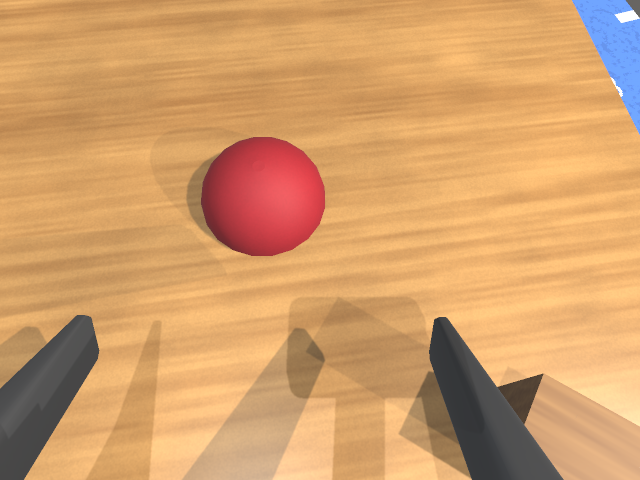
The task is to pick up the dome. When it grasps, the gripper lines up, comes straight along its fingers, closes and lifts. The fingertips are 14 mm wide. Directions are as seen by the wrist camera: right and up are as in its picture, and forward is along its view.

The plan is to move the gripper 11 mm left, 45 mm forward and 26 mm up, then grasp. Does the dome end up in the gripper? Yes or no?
No

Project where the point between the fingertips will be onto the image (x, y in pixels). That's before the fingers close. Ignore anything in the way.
[247, 233]

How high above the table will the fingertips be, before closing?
10 mm

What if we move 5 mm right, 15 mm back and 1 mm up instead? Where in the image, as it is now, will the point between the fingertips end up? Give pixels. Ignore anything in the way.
[279, 345]

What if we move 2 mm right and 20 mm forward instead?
[281, 321]
